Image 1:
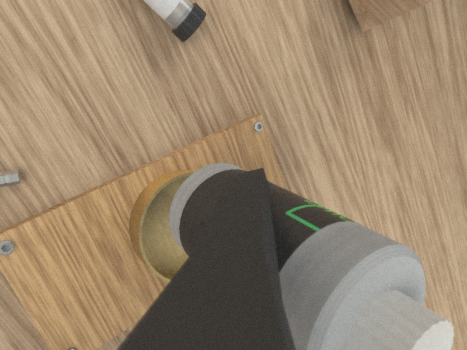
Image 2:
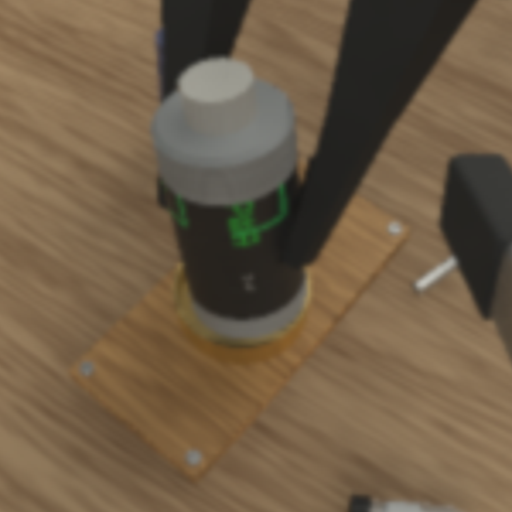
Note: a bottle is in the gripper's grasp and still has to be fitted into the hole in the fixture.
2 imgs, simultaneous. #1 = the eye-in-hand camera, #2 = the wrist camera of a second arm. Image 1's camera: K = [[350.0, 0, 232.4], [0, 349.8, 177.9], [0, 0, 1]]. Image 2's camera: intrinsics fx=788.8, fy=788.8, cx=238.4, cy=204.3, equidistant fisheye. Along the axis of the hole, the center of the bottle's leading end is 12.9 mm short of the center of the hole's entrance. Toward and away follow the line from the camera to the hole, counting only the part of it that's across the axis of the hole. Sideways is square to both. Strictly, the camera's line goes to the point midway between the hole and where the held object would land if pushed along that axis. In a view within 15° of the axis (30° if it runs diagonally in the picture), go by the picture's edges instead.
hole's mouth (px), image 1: (195, 228)
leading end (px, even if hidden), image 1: (213, 209)
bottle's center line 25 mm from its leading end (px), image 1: (245, 232)
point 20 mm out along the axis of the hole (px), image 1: (216, 238)
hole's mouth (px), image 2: (241, 285)
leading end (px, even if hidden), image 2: (249, 294)
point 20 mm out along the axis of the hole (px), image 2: (241, 258)
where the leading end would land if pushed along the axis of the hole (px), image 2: (249, 311)
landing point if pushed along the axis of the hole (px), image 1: (200, 204)
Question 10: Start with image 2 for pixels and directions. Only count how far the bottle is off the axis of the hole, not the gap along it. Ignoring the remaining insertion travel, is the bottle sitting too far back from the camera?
No.
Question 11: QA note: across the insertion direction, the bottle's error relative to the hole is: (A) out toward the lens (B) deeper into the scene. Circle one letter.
A
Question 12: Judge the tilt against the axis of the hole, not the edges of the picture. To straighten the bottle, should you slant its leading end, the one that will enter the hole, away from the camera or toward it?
away
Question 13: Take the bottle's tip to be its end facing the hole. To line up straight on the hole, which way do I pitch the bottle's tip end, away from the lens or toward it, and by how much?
Away from the lens, 10°
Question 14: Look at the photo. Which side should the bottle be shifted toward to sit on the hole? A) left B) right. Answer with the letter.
A
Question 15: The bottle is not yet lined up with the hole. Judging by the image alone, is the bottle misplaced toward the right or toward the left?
Toward the right
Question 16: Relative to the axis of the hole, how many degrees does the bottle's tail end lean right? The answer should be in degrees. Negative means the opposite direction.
-5
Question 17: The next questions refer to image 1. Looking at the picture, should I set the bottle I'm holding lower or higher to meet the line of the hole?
lower
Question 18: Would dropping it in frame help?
Yes
